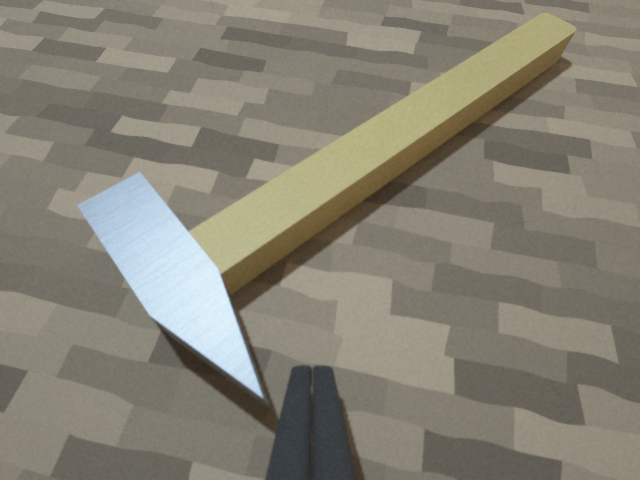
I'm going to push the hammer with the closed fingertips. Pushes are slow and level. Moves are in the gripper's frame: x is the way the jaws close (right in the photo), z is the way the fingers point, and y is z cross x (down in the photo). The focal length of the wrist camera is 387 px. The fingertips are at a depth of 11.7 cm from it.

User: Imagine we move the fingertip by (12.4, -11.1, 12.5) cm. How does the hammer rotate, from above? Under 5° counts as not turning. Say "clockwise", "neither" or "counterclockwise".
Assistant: neither

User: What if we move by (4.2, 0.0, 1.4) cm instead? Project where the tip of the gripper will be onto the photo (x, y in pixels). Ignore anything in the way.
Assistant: (437, 351)
